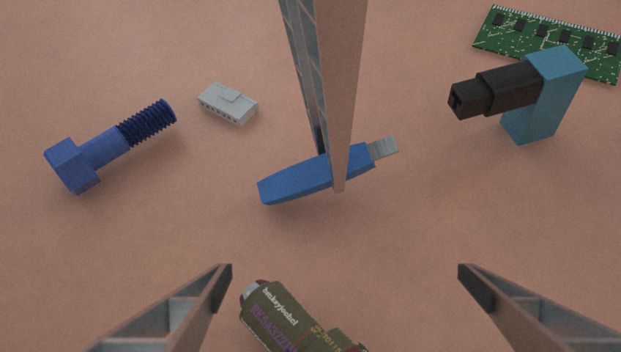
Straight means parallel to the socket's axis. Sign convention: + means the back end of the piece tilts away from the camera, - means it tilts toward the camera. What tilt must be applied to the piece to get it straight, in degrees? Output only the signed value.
-21
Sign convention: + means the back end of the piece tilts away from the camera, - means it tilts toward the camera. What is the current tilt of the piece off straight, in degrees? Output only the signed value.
+21
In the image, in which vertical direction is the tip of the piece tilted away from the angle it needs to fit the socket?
Up
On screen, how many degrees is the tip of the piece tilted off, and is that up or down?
5°, up
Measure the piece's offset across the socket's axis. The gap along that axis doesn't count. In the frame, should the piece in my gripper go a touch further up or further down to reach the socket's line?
up
